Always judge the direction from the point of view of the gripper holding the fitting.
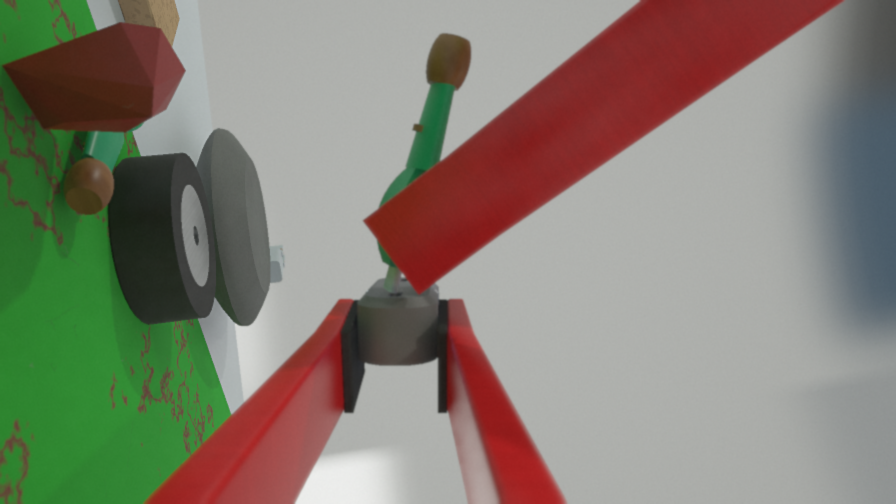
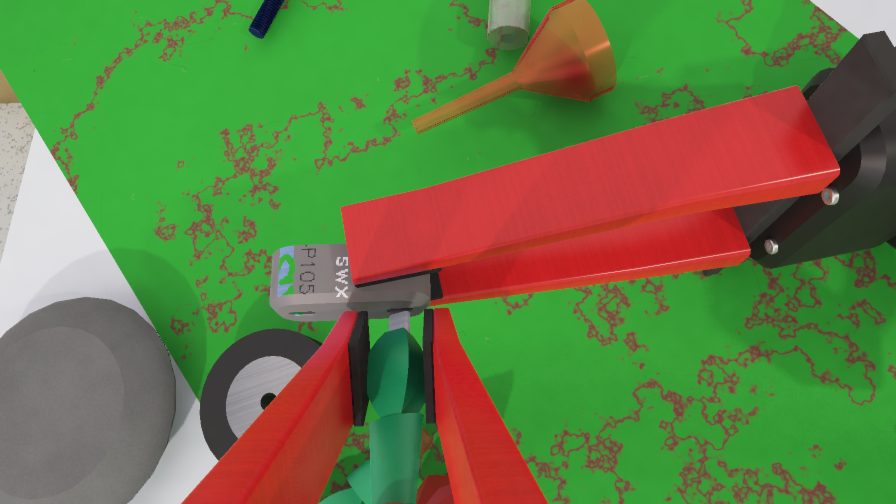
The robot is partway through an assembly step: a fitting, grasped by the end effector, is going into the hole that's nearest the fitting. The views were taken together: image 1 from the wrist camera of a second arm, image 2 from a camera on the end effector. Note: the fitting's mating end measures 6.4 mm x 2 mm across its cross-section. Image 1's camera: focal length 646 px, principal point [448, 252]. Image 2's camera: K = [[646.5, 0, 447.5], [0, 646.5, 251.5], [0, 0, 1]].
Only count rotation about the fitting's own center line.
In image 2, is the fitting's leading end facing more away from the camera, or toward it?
Away
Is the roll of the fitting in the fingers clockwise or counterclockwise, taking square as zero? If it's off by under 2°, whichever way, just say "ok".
Counterclockwise
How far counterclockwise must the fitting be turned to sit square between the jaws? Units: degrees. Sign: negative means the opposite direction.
-25
